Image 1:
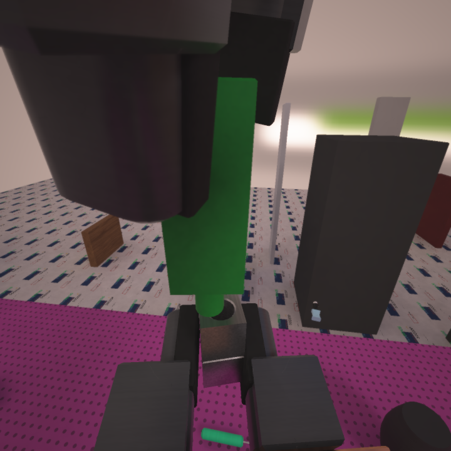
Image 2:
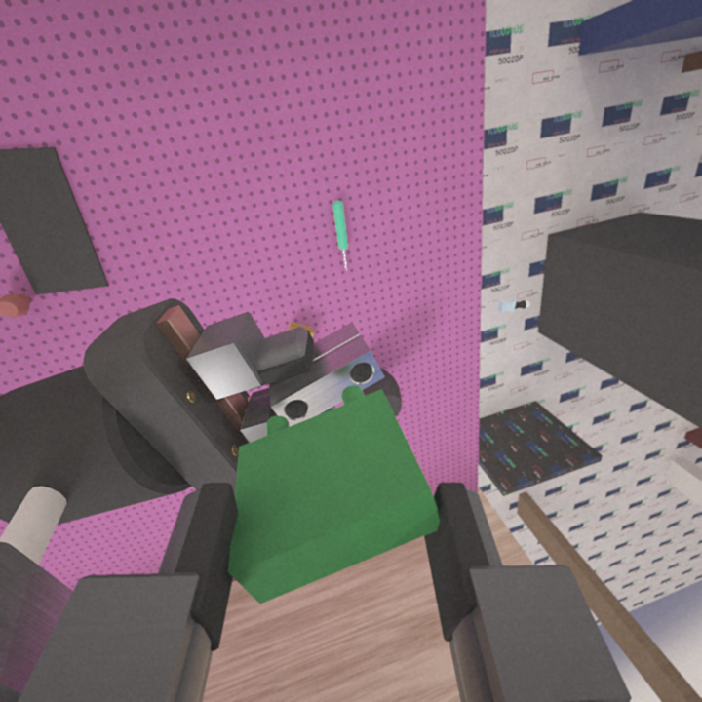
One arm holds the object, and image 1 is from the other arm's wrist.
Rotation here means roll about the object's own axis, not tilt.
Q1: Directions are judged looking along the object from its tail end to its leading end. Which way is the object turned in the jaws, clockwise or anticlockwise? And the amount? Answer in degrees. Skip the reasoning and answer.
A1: anticlockwise, 22°
